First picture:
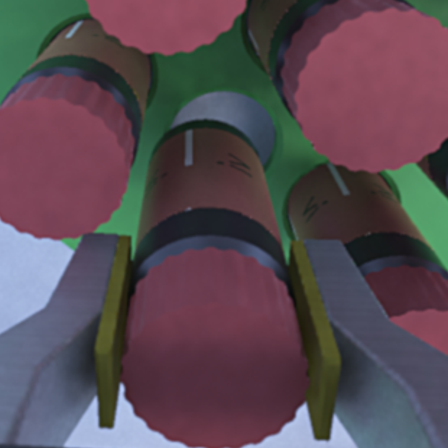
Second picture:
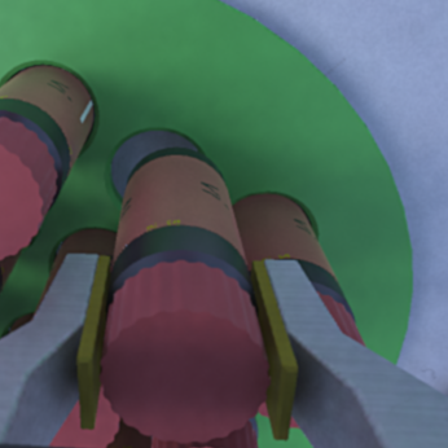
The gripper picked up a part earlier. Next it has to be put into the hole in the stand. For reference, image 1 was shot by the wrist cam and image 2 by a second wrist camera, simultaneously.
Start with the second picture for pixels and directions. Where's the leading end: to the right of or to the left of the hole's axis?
right

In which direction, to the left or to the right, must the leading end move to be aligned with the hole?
left

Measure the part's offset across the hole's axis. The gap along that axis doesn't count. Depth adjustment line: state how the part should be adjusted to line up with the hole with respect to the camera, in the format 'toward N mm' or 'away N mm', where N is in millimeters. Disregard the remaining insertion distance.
away 1 mm
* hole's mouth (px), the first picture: [222, 145]
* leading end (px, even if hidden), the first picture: [204, 167]
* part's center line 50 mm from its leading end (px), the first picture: [210, 312]
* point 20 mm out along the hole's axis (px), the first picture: [228, 182]
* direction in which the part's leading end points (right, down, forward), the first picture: [0.08, -0.36, 0.93]
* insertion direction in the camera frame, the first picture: [0.06, -0.36, 0.93]
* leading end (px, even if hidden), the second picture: [175, 191]
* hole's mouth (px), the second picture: [157, 178]
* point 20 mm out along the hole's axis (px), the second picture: [154, 212]
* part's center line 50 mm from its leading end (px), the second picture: [181, 319]
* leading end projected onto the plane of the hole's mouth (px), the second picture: [175, 175]
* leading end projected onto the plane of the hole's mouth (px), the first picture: [202, 149]

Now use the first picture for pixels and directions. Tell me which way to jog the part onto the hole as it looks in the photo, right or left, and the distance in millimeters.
Right, 5 millimeters

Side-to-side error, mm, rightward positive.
-5 mm
